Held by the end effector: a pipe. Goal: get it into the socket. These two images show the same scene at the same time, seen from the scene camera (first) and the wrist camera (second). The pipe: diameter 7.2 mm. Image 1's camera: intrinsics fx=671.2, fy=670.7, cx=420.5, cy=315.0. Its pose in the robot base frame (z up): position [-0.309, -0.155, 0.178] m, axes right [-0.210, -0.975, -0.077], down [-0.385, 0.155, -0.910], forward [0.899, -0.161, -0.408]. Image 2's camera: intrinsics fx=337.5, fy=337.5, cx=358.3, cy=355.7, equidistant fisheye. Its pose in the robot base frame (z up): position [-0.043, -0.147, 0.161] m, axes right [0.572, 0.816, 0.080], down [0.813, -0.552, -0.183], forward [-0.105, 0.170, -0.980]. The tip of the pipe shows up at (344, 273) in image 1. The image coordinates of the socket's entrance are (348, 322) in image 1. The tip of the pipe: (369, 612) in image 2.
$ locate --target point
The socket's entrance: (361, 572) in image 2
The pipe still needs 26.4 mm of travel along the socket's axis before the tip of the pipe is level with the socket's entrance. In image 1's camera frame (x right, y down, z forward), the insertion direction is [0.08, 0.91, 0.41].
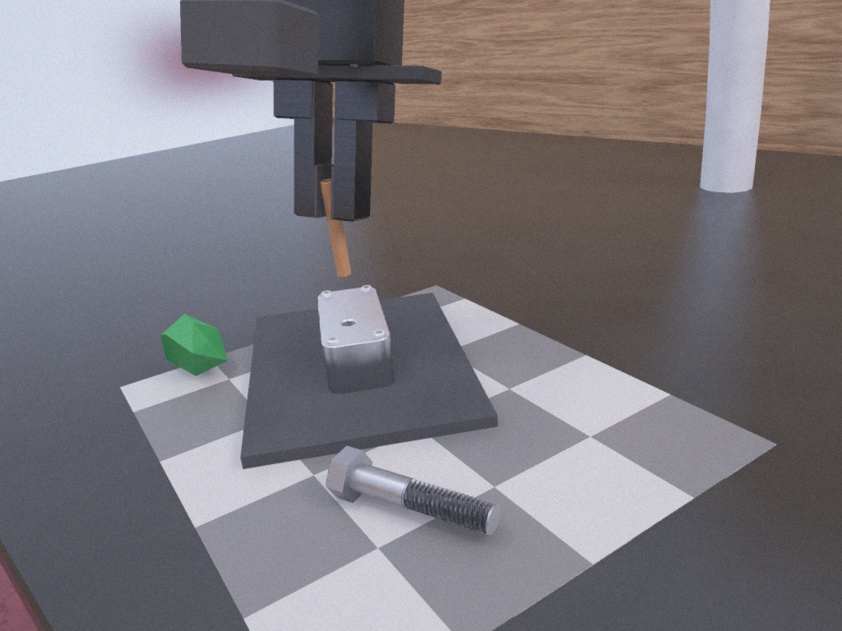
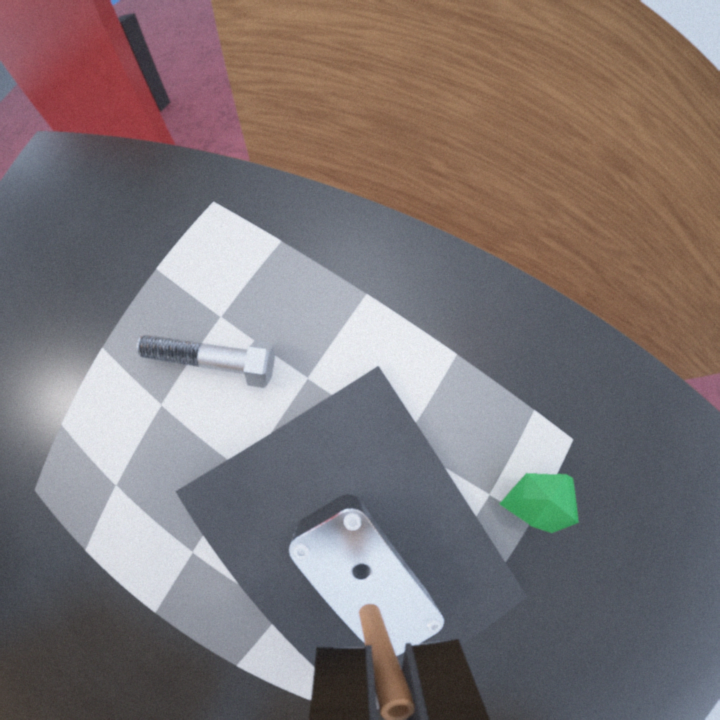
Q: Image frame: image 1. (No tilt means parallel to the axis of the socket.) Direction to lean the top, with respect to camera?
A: Away from the camera.

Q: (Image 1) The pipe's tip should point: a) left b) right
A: a

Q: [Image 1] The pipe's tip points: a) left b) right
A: b

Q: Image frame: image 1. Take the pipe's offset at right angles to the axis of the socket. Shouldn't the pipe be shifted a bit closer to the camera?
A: Yes
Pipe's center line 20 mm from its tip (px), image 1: (337, 237)
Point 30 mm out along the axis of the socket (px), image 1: (341, 269)
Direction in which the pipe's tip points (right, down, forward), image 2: [-0.09, 0.25, 0.96]
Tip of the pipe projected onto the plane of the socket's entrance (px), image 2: (362, 578)
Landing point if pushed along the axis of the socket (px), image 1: (350, 320)
